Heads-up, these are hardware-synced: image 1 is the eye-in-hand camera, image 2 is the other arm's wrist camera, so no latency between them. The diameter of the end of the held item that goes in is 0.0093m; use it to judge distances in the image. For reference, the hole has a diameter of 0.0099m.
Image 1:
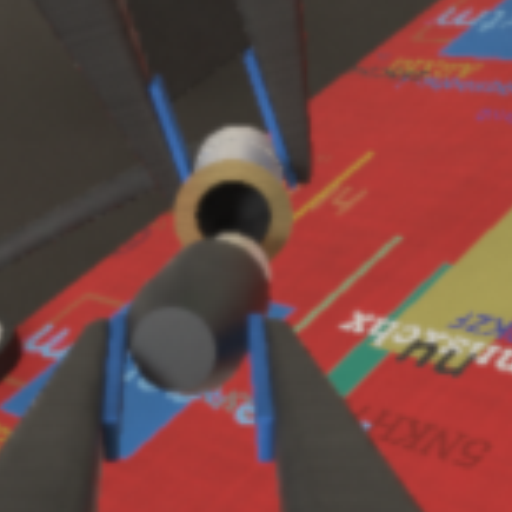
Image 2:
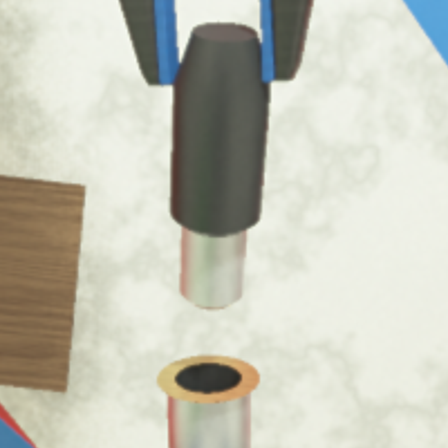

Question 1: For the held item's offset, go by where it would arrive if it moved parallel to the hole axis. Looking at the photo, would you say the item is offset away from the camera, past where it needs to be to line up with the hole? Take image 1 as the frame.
Yes
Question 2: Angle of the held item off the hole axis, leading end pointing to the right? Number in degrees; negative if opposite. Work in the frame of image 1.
+7
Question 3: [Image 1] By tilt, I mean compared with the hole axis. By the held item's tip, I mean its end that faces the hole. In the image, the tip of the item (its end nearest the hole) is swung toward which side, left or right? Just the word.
right
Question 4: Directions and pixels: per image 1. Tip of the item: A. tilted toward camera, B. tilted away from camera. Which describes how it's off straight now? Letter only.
B
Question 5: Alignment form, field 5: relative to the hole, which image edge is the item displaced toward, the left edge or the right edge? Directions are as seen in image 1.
Right edge
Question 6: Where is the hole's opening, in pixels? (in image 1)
(233, 216)
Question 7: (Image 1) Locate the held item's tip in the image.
(233, 270)
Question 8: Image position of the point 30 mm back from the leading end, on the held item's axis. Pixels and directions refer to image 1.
(189, 327)
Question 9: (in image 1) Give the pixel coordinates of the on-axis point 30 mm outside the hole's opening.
(221, 298)
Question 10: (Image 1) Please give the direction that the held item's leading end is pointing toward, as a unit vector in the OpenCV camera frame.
[0.19, -0.04, 0.98]
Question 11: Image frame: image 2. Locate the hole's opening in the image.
(208, 378)
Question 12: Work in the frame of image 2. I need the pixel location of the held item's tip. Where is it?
(210, 298)
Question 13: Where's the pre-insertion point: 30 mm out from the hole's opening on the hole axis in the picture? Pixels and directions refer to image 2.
(204, 180)
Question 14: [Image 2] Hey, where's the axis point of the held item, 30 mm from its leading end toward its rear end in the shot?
(221, 102)
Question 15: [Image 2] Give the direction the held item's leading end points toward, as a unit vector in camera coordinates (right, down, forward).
[-0.04, 0.85, 0.53]
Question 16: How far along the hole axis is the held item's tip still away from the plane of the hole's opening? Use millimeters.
11.4 mm
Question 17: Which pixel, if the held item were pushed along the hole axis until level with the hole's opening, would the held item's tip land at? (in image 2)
(212, 367)
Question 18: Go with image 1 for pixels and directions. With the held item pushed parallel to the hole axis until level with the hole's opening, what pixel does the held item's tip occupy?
(236, 241)
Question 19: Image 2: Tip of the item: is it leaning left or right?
Left.
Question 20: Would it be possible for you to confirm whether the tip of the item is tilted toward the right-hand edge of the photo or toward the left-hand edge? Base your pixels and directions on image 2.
It is tilted toward the left-hand edge.
